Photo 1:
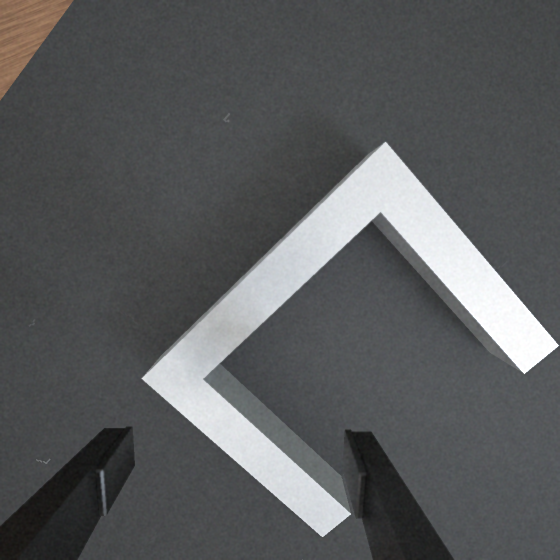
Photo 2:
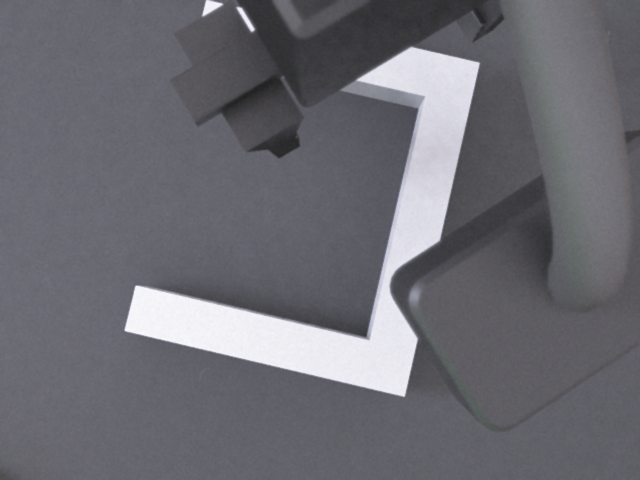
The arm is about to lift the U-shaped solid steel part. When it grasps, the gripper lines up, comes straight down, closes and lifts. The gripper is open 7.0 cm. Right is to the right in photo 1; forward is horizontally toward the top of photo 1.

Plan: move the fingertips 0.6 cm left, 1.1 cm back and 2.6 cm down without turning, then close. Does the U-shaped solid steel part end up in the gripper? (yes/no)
no

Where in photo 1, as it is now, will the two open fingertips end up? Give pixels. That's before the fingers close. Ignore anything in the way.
[148, 426] and [315, 429]
